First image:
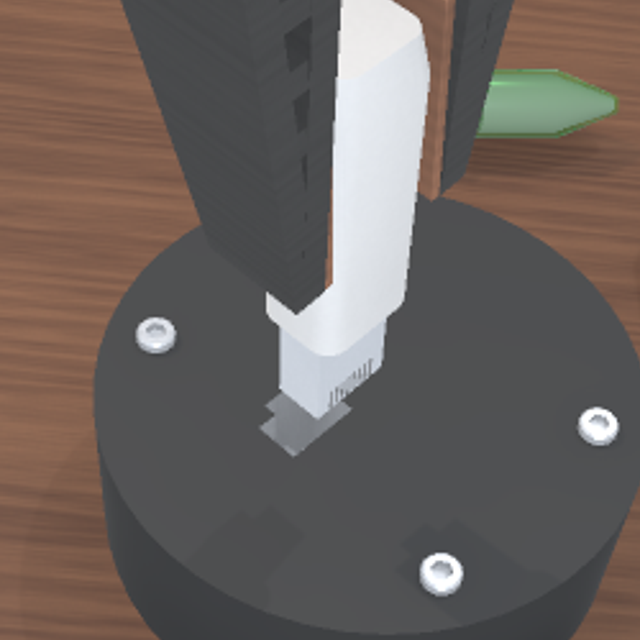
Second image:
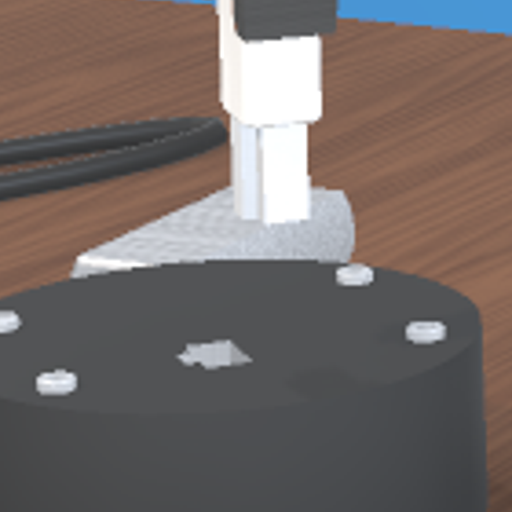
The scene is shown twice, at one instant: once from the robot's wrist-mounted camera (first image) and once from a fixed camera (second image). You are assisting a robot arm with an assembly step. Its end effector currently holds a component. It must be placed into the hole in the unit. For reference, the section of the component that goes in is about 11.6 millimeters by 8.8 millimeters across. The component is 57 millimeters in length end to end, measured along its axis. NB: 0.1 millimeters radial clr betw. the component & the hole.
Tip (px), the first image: (330, 378)
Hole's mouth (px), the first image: (306, 418)
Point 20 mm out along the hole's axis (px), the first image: (313, 328)
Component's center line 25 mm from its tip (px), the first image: (338, 247)
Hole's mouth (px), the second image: (218, 354)
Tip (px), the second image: (275, 212)
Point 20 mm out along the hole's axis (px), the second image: (211, 223)
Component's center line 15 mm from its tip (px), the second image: (272, 113)
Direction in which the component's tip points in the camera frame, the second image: [-0.01, 0.96, 0.28]
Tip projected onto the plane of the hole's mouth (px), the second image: (282, 356)
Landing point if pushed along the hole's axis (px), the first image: (321, 475)

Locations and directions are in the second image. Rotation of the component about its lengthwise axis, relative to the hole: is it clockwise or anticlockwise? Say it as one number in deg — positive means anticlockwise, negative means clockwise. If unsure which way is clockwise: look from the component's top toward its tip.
0.0

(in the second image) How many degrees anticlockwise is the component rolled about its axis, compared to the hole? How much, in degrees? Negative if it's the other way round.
0.0

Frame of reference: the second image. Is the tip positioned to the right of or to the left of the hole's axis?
Right

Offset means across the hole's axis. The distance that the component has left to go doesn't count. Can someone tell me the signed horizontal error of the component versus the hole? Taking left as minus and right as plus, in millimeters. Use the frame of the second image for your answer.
+9 mm

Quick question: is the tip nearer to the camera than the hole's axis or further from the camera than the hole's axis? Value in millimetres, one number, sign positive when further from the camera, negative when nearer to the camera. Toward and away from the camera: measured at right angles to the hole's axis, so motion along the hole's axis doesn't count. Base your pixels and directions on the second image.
-3

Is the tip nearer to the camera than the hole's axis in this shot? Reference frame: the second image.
Yes

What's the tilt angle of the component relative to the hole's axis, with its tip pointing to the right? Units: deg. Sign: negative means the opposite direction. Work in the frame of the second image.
-0.6

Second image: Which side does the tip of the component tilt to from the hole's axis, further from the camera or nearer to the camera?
Further

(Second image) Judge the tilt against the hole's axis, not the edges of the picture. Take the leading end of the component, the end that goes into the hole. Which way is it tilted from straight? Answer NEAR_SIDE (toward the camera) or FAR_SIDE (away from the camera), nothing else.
FAR_SIDE
